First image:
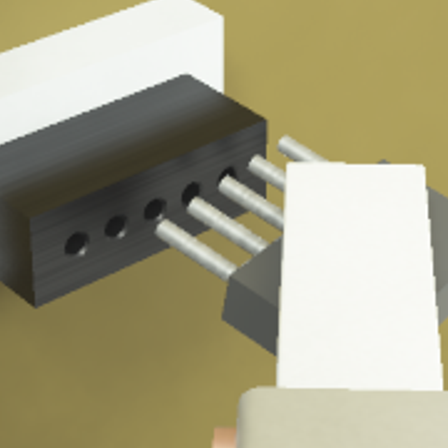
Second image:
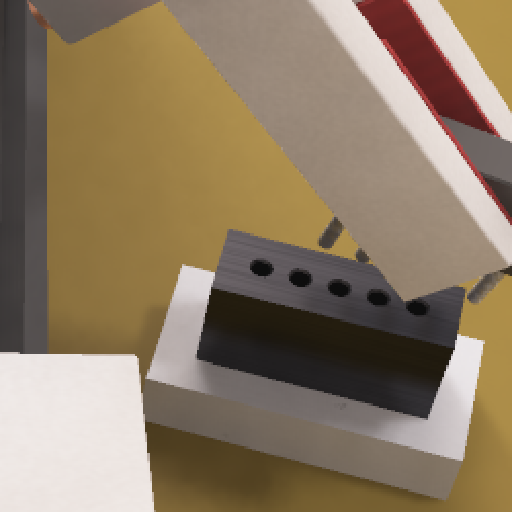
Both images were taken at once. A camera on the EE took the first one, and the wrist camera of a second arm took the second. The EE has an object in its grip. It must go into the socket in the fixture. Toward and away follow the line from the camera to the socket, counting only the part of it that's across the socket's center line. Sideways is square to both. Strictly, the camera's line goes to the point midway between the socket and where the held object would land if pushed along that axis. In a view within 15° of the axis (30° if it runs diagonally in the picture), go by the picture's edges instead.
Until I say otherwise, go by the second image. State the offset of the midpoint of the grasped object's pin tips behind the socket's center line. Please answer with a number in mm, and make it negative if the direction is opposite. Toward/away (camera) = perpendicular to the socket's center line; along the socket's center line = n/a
2.6

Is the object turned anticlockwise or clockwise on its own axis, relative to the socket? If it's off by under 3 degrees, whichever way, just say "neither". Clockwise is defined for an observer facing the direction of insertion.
neither

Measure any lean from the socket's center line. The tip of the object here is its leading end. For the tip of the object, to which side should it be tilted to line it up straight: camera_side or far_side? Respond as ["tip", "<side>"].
["tip", "camera_side"]

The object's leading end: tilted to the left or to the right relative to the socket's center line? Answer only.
left

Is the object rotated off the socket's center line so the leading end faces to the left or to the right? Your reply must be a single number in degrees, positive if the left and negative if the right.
12
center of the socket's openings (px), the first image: [155, 211]
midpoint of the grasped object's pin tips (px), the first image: [224, 184]
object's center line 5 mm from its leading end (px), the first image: [260, 207]
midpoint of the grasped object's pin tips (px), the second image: [400, 269]
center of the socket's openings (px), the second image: [339, 287]
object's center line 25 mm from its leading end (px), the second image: [483, 165]
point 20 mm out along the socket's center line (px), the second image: [373, 172]
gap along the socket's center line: 3.4 mm
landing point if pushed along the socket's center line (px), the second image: [393, 288]
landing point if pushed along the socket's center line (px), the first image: [204, 171]
